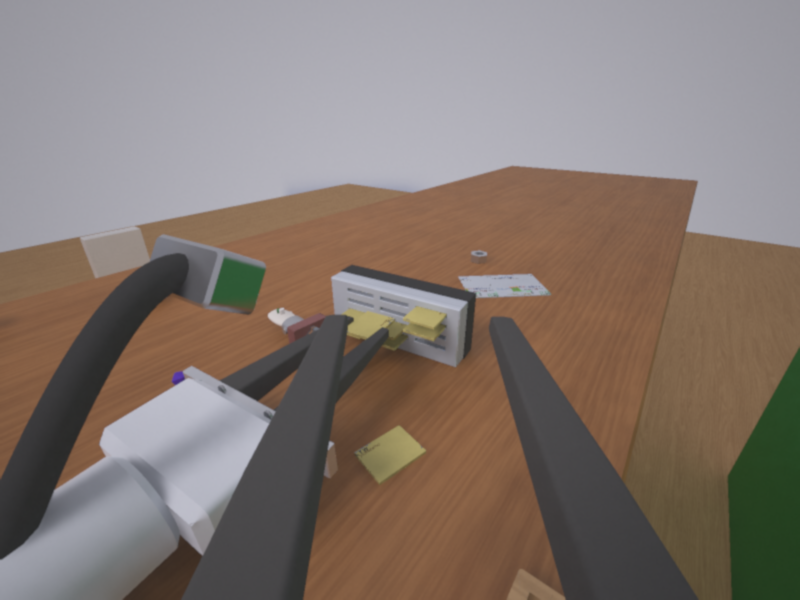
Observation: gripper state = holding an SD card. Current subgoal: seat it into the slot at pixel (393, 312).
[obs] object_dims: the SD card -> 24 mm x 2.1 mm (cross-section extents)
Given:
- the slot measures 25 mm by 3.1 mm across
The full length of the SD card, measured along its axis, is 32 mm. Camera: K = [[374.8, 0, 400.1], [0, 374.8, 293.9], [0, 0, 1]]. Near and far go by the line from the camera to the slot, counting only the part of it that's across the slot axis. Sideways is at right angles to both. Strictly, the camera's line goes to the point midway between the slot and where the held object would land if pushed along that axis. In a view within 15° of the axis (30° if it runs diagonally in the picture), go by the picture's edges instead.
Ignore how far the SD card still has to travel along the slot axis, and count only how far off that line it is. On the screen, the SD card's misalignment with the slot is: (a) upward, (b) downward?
(a) upward
